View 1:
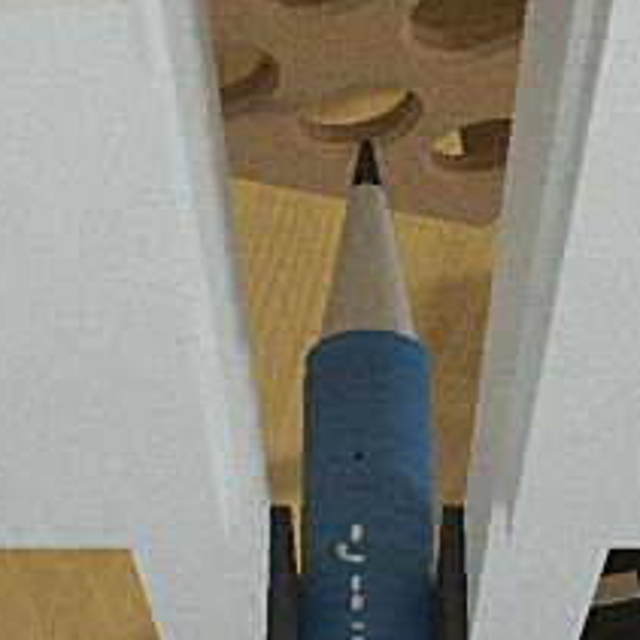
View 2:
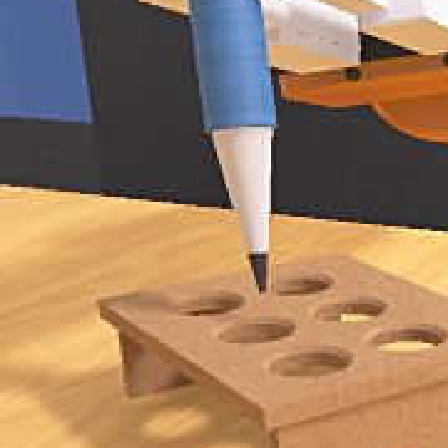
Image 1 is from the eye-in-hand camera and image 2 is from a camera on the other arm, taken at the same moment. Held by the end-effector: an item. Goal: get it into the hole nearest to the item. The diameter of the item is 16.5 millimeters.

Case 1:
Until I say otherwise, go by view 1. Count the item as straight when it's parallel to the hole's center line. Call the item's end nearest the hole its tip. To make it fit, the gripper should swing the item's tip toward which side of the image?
Left

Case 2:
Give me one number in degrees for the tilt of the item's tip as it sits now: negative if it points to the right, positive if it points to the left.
-8°

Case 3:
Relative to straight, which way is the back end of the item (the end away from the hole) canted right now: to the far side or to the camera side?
Camera side

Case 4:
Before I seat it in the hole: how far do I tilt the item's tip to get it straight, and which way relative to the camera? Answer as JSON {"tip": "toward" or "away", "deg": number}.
{"tip": "toward", "deg": 14}

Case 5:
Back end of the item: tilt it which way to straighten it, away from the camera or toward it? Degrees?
Away from the camera, 14°

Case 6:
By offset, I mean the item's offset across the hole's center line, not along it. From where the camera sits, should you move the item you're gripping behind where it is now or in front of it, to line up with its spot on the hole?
Behind

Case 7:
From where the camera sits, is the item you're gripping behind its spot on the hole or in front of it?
In front

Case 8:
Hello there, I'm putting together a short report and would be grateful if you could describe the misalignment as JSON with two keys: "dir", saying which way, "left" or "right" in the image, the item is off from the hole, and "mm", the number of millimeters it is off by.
{"dir": "right", "mm": 0.8}

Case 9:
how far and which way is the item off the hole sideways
0.8 mm right

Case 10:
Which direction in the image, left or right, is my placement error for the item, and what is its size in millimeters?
Right, 0.8 mm
